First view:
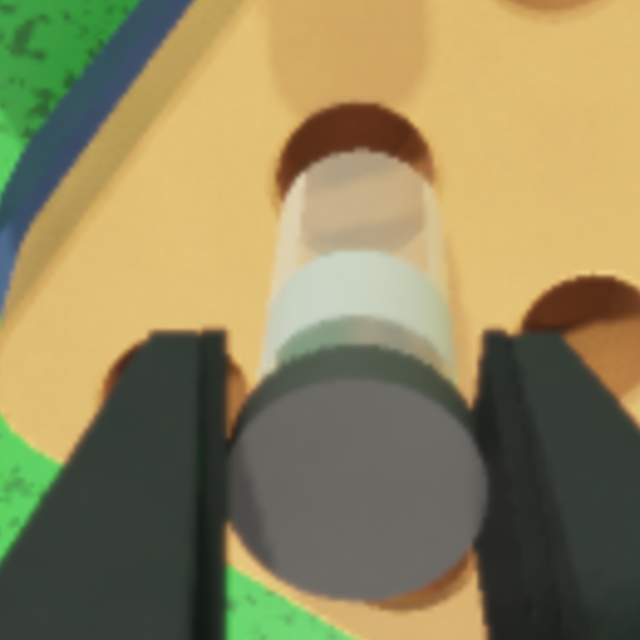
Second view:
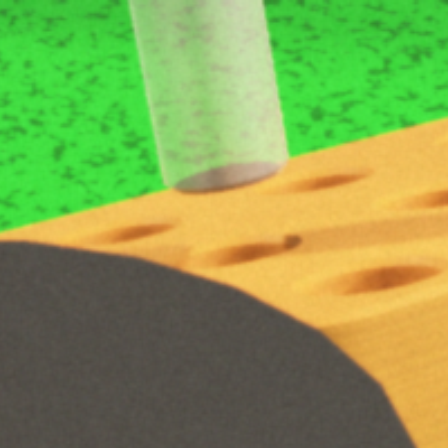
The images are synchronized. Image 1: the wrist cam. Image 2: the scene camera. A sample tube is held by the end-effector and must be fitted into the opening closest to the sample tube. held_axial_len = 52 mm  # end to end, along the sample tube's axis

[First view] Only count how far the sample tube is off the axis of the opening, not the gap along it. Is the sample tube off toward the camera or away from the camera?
away from the camera

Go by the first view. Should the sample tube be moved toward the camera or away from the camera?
toward the camera

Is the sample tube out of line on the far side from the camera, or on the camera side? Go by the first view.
On the far side from the camera, 0.9 mm.

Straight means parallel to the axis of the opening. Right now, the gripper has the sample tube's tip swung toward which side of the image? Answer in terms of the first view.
Right
